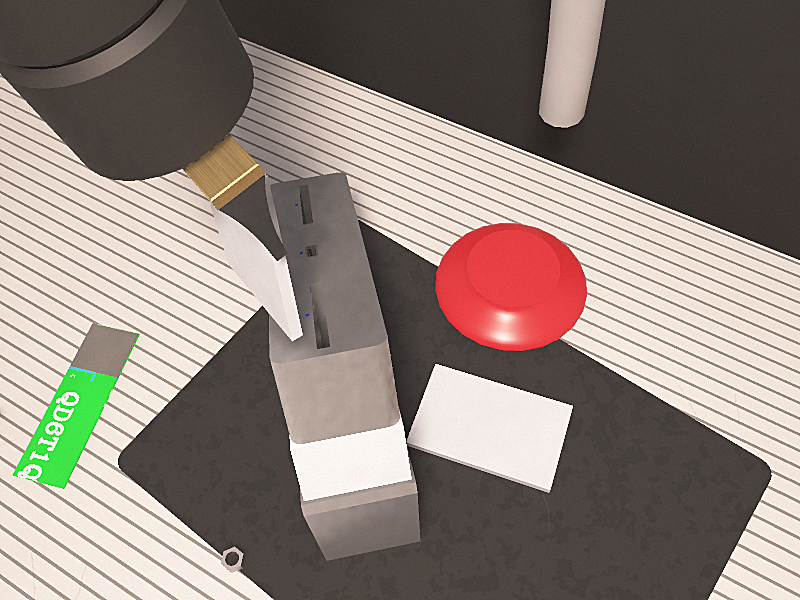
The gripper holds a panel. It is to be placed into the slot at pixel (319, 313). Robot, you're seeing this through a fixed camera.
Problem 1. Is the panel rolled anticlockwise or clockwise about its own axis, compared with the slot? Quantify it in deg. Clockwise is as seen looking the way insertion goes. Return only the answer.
Anticlockwise, 26 deg
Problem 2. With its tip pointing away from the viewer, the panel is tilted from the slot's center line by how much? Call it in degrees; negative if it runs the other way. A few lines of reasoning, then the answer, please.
If it were straight, the panel would be seen about 60° from end-on
It's seen about 41° from end-on
Its tail end leans 60 - 41 = 19° toward the viewer, so its tip points away from the viewer
=> 19
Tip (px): (264, 298)
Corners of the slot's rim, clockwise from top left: (309, 283), (321, 281), (330, 346), (316, 349)
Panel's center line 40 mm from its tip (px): (249, 242)
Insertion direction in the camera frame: [0.12, 0.84, 0.52]
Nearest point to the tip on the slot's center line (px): (314, 291)
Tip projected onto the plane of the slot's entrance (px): (269, 320)
